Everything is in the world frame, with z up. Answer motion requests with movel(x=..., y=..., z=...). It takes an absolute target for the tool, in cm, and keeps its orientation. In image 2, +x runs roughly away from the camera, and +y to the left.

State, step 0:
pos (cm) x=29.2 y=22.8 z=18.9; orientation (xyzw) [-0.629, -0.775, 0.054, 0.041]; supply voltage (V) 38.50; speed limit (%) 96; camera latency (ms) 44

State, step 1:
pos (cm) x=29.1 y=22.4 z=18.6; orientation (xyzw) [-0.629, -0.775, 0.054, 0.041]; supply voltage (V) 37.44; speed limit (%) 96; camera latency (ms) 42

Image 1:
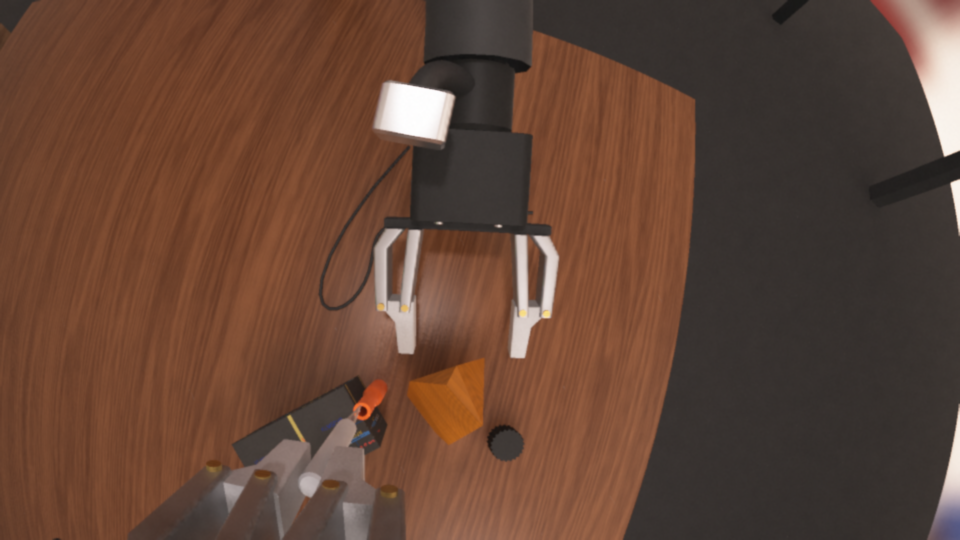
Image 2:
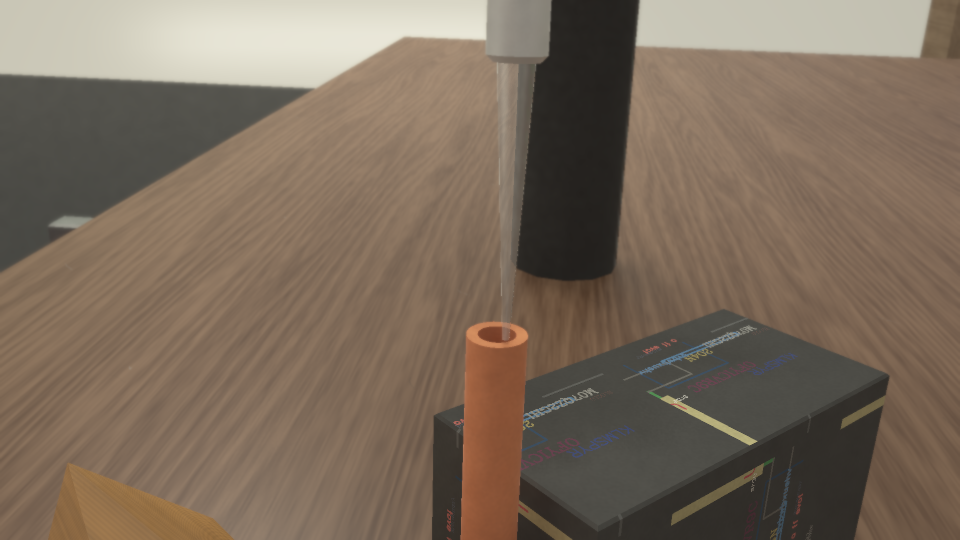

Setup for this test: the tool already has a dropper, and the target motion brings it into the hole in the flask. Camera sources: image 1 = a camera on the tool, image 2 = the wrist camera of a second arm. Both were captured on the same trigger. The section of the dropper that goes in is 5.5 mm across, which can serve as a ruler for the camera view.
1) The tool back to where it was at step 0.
movel(x=29.2, y=22.8, z=18.9)
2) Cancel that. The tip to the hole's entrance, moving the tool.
movel(x=29.4, y=22.6, z=18.5)
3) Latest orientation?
[-0.629, -0.775, 0.054, 0.041]
